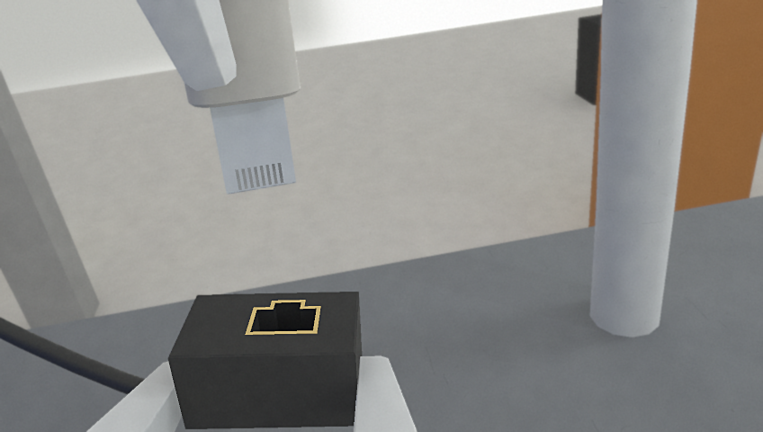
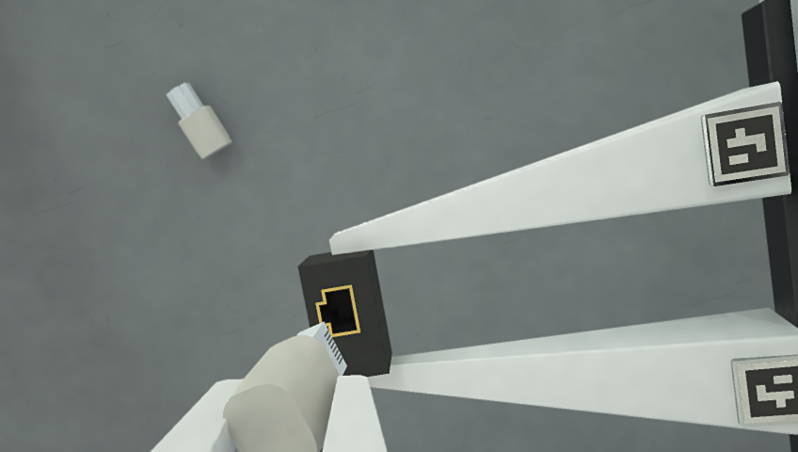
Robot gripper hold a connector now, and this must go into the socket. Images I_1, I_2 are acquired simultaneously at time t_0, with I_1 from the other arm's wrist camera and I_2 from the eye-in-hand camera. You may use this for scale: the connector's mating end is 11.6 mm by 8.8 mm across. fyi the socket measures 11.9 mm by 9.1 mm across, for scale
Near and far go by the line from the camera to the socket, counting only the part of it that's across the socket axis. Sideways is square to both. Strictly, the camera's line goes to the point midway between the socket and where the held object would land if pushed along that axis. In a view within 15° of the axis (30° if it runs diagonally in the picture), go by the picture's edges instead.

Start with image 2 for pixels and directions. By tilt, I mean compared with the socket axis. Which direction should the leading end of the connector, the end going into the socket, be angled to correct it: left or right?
left

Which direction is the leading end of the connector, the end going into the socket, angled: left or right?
right

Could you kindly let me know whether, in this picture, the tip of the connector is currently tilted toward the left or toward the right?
The tip is tilted toward the right.

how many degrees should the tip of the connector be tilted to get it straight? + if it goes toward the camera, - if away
-7°

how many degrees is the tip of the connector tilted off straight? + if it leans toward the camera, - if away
+7°

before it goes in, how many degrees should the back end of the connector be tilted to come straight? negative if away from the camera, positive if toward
+7°

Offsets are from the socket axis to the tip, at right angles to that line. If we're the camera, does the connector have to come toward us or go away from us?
toward us

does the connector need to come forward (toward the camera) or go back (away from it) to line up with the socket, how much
forward, 1.4 mm

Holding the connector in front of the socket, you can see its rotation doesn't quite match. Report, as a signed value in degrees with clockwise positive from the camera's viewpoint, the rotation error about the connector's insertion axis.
-16 degrees
